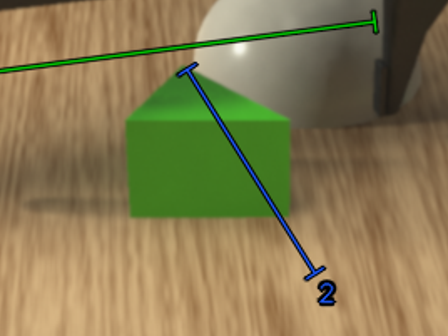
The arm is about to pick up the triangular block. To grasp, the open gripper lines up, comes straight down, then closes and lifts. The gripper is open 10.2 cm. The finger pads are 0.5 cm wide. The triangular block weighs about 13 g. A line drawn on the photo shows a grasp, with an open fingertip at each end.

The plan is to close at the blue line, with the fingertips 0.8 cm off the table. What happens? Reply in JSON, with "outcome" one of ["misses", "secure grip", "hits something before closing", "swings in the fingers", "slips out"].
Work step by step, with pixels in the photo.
Open fingertips: [187, 69] and [314, 273]
Way in: clear.
The fingers overlap it by 1.8 cm from their tips.
Width at the pads: 1.5 cm
Once gripped, the pads press on it about 25° from head-on.
Weight: about 13 g
Center of mass: [200, 150], 1.2 cm horizontally from the middle of where it's gripped
The pads can hold that.
Answer: {"outcome": "secure grip"}
